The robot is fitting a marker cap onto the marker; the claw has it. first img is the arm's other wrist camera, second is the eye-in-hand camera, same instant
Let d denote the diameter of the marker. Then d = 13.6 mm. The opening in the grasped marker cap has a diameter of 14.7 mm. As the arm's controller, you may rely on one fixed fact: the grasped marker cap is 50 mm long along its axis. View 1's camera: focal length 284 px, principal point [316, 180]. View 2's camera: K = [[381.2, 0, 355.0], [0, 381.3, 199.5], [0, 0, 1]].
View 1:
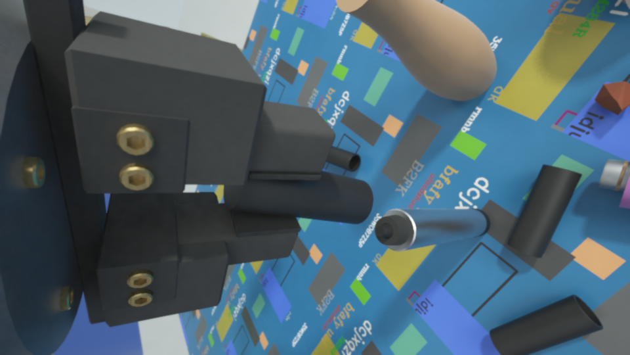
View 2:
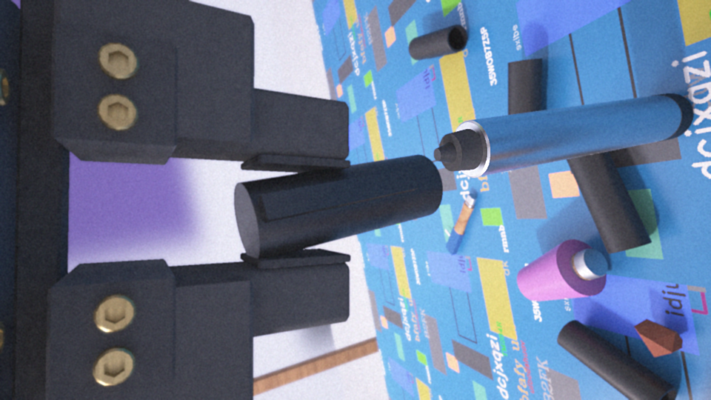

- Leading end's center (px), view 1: [357, 201]
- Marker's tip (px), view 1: [379, 231]
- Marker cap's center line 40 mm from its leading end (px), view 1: [265, 185]
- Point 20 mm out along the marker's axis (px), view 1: [348, 234]
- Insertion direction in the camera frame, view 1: [0.73, 0.07, 0.68]
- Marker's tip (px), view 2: [437, 154]
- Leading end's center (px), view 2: [421, 185]
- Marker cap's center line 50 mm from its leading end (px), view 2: [246, 222]
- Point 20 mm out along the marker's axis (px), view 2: [380, 164]
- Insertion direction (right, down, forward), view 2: [0.92, -0.18, 0.35]
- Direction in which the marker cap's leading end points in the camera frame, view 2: [0.85, -0.18, 0.50]
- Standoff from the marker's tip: 12.9 mm
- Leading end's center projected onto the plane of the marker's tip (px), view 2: [458, 178]
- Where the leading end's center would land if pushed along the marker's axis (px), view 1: [376, 202]

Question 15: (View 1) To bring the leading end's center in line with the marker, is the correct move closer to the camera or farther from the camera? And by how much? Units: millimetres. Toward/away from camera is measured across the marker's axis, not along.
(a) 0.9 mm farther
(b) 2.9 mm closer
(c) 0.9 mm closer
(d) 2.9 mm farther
c

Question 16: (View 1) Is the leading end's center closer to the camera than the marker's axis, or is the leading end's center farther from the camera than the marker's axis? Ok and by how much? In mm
Farther, 0.9 mm

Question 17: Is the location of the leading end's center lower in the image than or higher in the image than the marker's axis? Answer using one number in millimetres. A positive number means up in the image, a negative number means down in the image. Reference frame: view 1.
12.2

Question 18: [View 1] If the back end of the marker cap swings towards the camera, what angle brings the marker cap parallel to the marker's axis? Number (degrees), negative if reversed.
7

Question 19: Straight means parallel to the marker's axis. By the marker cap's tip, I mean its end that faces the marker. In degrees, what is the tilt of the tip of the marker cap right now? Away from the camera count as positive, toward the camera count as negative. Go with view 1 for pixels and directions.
-7°

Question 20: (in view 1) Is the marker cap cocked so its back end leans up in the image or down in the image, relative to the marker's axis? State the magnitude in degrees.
Up, 7°

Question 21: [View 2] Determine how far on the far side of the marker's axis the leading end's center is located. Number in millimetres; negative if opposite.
-9.2

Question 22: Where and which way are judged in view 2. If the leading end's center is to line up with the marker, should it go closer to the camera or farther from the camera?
Farther
